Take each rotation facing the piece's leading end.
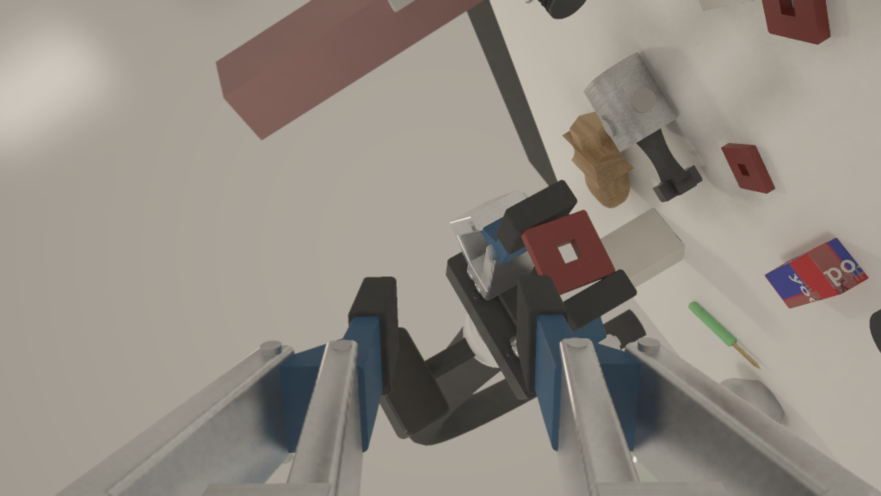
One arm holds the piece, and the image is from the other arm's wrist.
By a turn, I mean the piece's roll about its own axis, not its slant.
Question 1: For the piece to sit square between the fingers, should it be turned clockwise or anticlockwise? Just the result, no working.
anticlockwise
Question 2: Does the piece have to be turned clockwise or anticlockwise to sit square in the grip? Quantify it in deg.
anticlockwise, 7.7°
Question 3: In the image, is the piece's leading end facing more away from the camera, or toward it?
toward
